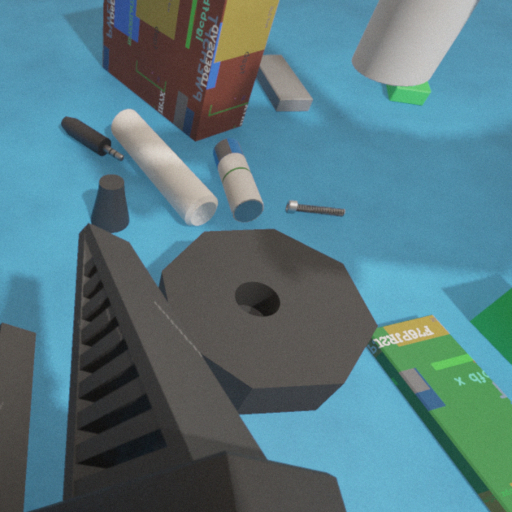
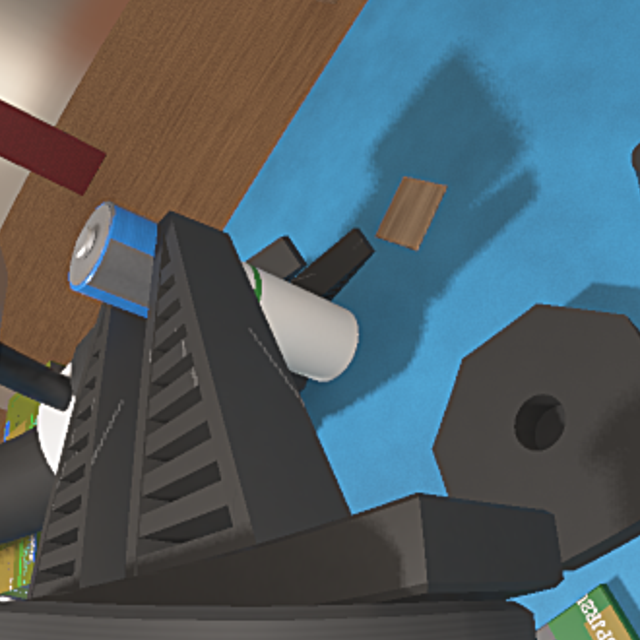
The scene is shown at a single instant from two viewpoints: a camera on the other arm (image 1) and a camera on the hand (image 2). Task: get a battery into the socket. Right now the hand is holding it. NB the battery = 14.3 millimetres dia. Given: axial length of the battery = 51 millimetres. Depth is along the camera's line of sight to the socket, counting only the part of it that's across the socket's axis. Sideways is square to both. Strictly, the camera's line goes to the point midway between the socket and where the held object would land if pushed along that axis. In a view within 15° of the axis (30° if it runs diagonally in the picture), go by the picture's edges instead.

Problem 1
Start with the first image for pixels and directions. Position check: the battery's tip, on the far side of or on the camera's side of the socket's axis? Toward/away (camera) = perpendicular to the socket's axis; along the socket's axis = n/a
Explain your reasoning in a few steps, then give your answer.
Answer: The first image: tip at (389, 68), socket at (257, 298)
The second image: tip at (331, 344), socket at (539, 422)
Let g be the gap along the axis, d the offset away from the first image's camera, and s the offset to the right in the first image
s ≈ 2.5 mm
In the first image it looks 50.2 mm out along the axis: 0.68 g + 0.73 d - 0.01 s = 50.2
In the second image it looks 40.5 mm out along the axis: 0.46 g - 0.84 d - 0.28 s = 40.5
Solving: g = 79.7 mm, d = -5.4 mm
Final answer: camera's side

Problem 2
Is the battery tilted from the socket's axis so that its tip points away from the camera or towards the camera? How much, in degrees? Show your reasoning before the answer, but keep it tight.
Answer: If it were straight, the battery would be seen about 70° from end-on
It's seen about 68° from end-on
Its rear end leans 70 - 68 = 2° towards the camera, so its tip points away from the camera
Final answer: away, 2 deg

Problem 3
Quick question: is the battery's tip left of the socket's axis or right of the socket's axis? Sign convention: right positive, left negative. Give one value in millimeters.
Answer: 2.5
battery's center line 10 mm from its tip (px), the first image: (422, 8)
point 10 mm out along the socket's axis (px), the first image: (266, 280)
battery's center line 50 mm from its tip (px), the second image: (88, 244)
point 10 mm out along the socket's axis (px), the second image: (524, 414)
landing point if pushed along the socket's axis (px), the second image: (521, 429)
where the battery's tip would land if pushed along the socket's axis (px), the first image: (259, 311)

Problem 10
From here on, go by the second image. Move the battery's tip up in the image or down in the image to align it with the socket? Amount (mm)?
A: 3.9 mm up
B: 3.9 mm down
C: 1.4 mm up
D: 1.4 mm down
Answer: A

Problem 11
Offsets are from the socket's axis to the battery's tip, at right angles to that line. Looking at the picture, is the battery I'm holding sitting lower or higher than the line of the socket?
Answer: lower
